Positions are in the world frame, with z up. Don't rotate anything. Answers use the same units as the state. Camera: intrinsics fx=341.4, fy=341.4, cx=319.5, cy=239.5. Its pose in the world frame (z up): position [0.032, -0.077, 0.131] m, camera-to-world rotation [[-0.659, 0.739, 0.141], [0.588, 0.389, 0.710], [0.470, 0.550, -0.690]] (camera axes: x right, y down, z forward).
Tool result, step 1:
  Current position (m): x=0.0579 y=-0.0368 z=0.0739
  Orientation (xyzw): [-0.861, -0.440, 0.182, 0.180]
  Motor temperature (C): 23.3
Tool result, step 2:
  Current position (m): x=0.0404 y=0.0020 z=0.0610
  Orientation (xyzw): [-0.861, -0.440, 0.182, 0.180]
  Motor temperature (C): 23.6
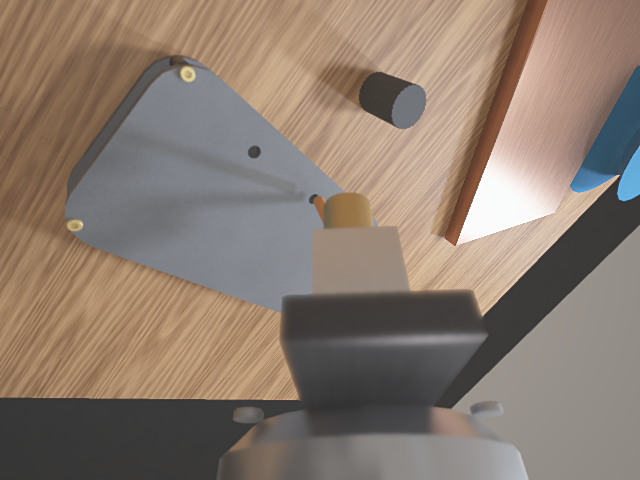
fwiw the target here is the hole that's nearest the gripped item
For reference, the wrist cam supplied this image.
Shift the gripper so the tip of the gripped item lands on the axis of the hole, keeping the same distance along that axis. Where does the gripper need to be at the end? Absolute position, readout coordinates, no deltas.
x=0.0414 y=0.0036 z=0.0610

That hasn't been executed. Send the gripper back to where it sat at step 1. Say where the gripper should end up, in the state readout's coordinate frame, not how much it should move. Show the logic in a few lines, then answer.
Now at x=0.0404 y=0.0020 z=0.0610
Move by x=0.0175 y=-0.0388 z=0.0129
x: 0.0404 + 0.0175 = 0.0579
y: 0.0020 - 0.0388 = -0.0368
z: 0.0610 + 0.0129 = 0.0739
Answer: x=0.0579 y=-0.0368 z=0.0739

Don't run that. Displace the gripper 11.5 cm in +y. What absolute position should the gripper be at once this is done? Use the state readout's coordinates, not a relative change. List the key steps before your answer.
Now at x=0.0404 y=0.0020 z=0.0610
Move by x=0.0000 y=0.1150 z=0.0000
x: 0.0404 + 0.0000 = 0.0404
y: 0.0020 + 0.1150 = 0.1170
z: 0.0610 + 0.0000 = 0.0610
Answer: x=0.0404 y=0.1170 z=0.0610
